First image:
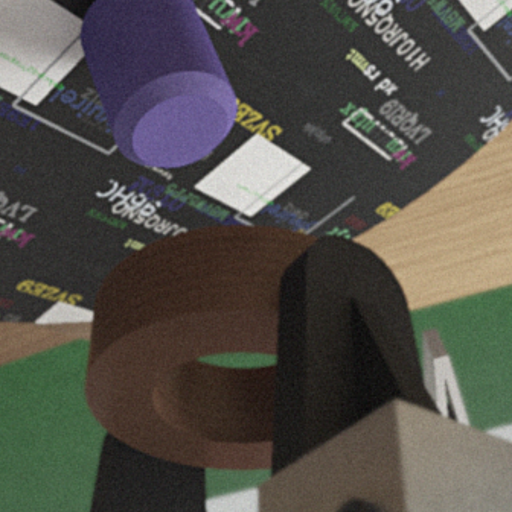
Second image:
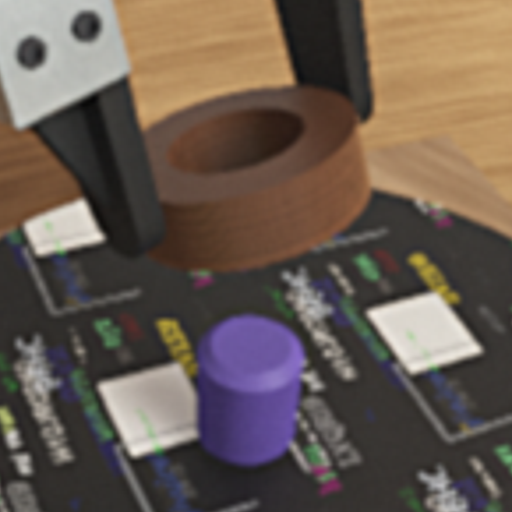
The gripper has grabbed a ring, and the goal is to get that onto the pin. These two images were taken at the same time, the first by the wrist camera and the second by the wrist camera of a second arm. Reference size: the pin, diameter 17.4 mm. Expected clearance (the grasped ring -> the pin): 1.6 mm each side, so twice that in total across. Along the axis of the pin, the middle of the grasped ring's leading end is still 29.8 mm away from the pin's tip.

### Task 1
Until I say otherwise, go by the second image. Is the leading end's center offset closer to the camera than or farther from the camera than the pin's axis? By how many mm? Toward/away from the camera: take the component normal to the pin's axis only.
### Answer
1 mm closer
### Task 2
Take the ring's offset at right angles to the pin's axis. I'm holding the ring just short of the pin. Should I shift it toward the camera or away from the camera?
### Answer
I should shift it away from the camera.
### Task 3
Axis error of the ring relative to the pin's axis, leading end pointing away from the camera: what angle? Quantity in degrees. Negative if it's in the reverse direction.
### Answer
-10
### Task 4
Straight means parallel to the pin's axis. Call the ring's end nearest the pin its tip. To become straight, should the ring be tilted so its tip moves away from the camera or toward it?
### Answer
It should be tilted so its tip moves away from the camera.
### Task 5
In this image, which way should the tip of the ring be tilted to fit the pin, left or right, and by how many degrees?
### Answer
Left, 17 degrees
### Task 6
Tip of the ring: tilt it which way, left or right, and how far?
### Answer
17° to the left
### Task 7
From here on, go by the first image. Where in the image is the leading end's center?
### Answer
[242, 322]
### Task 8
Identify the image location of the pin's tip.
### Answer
[180, 132]
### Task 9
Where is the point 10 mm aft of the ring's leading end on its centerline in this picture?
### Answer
[242, 392]
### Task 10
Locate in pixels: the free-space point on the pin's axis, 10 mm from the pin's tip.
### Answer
[203, 188]
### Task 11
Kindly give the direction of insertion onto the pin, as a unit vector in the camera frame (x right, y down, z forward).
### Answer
[-0.33, -0.85, 0.41]
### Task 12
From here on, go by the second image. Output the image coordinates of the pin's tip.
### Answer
[251, 344]
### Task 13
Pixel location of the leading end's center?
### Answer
[252, 207]
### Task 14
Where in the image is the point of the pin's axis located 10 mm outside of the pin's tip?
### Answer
[255, 300]
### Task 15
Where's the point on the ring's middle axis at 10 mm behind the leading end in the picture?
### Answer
[237, 147]
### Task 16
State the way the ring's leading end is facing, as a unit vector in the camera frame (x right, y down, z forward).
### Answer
[0.14, 0.85, 0.51]
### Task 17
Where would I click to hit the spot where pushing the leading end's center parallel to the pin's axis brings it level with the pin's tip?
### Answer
[241, 349]
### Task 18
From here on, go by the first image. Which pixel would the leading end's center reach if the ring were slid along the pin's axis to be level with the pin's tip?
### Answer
[172, 142]
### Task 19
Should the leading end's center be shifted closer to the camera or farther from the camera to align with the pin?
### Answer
Closer
